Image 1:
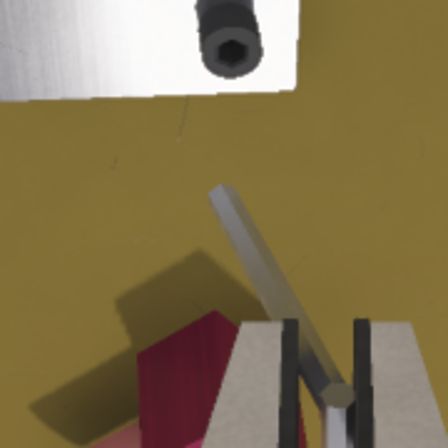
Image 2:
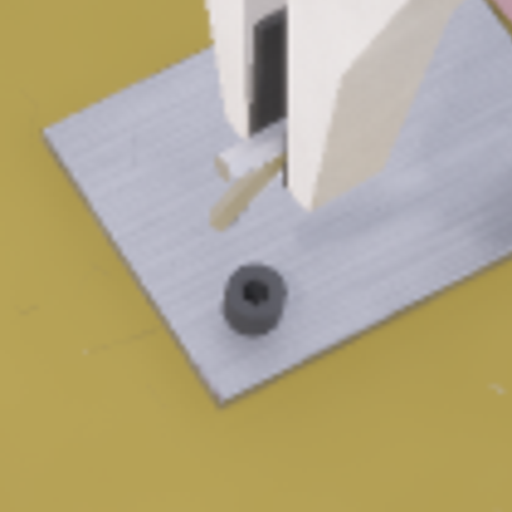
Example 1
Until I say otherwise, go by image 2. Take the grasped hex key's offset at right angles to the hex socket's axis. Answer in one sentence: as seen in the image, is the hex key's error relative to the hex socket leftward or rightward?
Its error is leftward.
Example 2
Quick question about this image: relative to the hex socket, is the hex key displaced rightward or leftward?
It's displaced leftward.
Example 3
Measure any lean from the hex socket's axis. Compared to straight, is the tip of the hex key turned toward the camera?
No
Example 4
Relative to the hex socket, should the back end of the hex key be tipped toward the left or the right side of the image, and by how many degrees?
Toward the left side, 13 degrees
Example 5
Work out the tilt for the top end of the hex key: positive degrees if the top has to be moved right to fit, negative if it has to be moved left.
-13°
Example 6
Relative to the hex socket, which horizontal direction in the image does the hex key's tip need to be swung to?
Right
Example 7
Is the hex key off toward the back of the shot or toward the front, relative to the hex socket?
Toward the front
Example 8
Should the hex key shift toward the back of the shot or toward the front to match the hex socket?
Toward the back
